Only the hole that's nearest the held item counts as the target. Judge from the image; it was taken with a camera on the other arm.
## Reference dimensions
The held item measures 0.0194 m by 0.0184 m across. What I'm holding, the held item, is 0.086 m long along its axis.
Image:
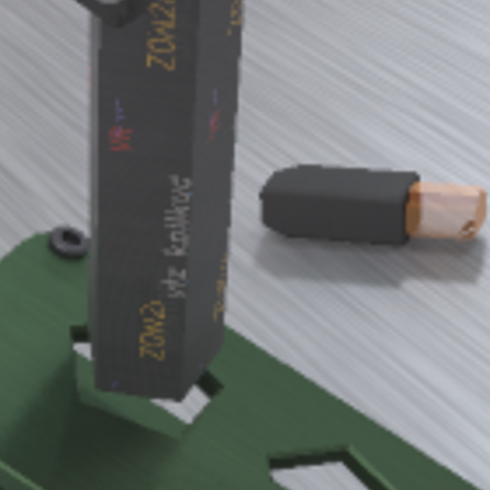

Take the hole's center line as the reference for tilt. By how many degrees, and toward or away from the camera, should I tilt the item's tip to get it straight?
12 degrees, toward the camera.
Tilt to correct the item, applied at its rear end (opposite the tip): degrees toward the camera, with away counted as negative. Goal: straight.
-12°
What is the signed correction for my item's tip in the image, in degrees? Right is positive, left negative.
-16°
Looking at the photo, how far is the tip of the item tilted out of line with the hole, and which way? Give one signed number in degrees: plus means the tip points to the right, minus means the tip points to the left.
16°
